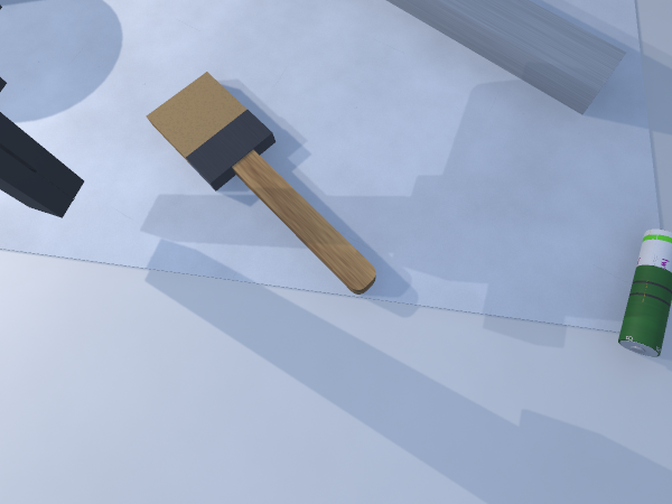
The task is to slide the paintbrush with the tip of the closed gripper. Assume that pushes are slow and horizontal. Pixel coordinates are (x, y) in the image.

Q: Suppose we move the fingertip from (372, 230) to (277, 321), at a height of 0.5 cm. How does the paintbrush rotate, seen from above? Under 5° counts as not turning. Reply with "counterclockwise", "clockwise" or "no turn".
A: clockwise
